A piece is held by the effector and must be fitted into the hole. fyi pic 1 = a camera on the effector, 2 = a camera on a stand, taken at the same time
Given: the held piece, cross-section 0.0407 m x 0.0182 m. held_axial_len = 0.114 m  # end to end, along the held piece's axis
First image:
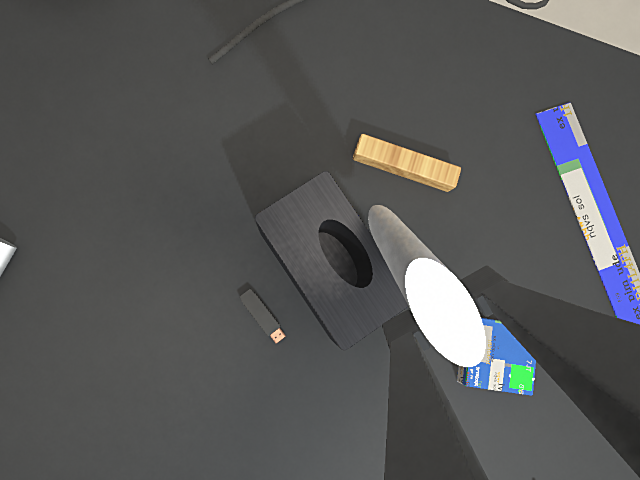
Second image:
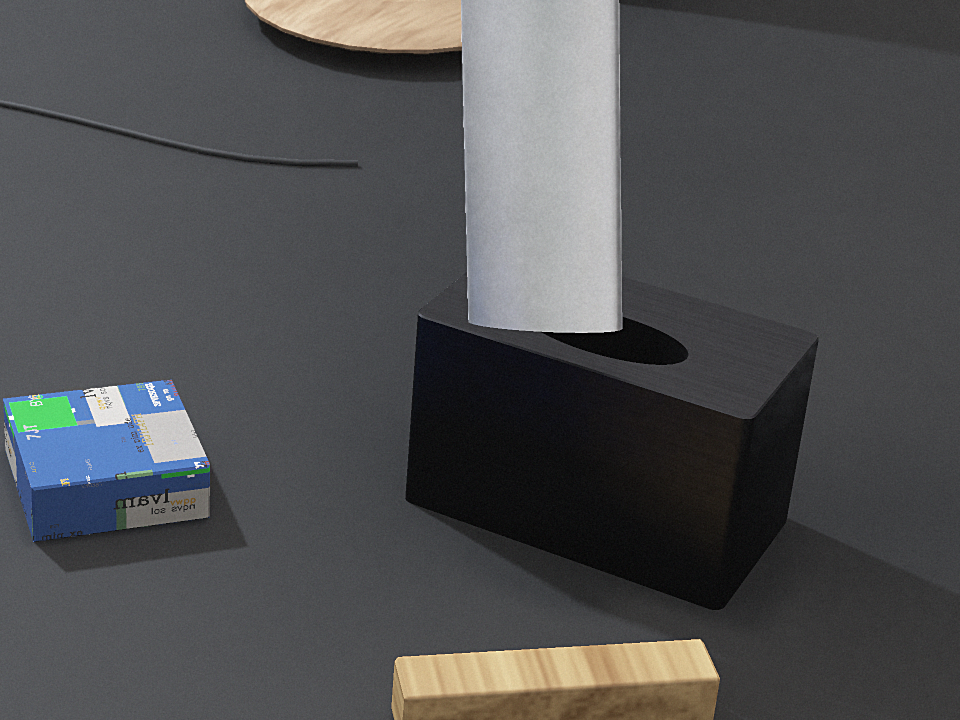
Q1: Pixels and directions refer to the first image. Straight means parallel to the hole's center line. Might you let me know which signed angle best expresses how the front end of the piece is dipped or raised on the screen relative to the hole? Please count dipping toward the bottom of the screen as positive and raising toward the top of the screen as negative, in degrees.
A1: -19°
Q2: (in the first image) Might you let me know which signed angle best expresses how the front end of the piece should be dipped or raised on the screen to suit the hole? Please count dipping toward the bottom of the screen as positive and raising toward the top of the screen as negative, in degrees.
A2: +19°
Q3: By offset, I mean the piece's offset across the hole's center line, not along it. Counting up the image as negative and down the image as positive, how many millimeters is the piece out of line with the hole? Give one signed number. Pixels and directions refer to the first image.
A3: -8.2 mm
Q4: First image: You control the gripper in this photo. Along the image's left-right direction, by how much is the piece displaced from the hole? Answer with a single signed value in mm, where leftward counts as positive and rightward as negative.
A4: -24.0 mm
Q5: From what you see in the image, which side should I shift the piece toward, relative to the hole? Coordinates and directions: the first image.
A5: The left
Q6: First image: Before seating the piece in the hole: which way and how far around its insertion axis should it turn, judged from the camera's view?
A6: counterclockwise 2°
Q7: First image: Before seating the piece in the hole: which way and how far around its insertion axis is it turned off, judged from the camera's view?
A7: clockwise 2°
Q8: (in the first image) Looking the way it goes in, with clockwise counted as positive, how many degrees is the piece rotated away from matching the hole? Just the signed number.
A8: +2
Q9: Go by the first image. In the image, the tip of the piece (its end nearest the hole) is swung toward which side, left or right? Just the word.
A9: right
